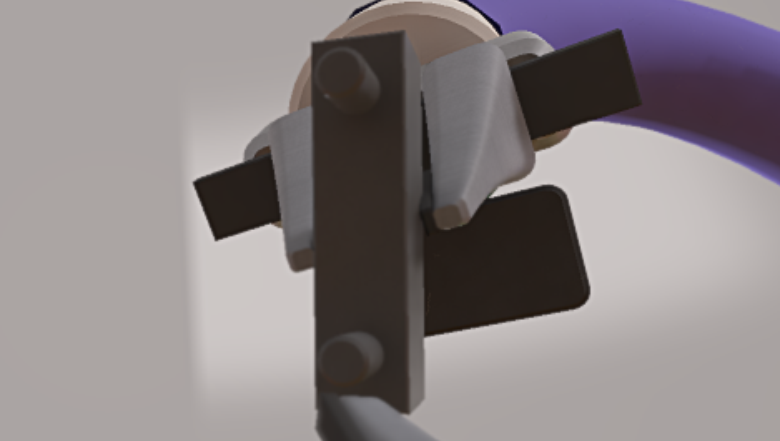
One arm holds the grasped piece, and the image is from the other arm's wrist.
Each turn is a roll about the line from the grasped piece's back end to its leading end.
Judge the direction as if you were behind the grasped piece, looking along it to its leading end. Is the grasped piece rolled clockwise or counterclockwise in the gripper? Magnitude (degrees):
15° counterclockwise
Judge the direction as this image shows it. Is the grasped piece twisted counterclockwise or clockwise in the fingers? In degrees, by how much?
15° clockwise
